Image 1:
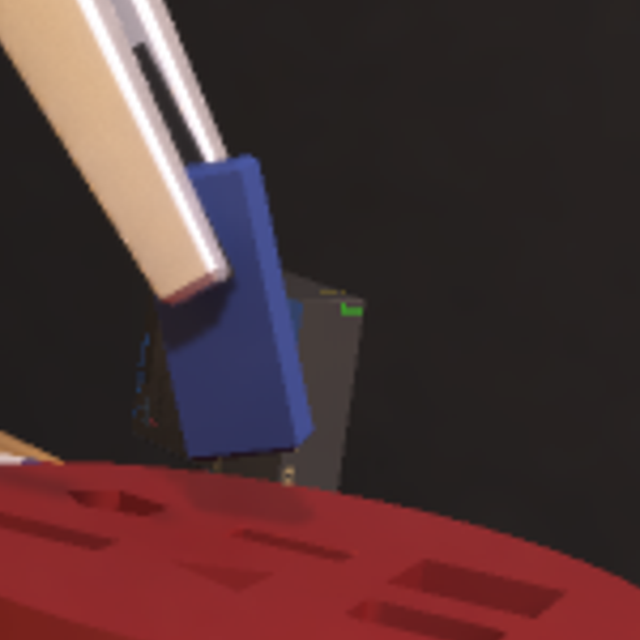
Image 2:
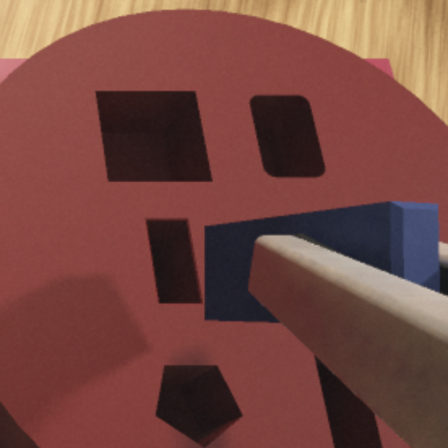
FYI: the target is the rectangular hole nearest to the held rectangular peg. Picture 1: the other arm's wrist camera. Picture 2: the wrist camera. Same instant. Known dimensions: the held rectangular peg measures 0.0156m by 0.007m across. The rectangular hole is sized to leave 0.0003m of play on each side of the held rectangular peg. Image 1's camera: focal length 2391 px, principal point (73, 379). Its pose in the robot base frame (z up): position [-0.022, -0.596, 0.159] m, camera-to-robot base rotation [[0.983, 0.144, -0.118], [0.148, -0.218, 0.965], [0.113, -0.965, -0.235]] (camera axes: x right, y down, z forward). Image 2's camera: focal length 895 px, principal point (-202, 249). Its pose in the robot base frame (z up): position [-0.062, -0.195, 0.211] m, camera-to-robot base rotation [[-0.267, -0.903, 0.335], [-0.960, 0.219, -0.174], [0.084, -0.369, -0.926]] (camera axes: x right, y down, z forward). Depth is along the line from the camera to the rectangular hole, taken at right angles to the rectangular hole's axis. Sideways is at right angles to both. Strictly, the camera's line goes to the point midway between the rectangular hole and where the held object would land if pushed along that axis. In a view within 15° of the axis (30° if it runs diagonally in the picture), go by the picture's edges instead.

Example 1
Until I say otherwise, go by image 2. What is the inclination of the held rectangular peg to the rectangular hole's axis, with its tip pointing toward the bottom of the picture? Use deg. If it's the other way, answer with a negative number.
-20.7

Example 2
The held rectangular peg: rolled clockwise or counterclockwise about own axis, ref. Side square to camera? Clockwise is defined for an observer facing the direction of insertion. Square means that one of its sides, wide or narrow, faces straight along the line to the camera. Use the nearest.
Clockwise
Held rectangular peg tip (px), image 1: (252, 451)
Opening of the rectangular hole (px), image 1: (291, 543)
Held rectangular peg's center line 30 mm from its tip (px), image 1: (206, 233)
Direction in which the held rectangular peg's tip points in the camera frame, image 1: [0.21, 0.96, 0.19]
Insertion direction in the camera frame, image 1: [-0.15, 0.98, 0.16]
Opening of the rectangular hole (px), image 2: (173, 260)
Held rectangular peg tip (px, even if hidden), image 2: (220, 274)
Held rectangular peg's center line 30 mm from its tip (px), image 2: (364, 267)
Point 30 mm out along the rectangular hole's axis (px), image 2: (251, 188)
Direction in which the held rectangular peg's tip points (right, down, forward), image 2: [-0.18, 0.06, 0.98]
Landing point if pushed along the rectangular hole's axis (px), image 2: (191, 296)
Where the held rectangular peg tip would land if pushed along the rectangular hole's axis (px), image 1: (238, 534)
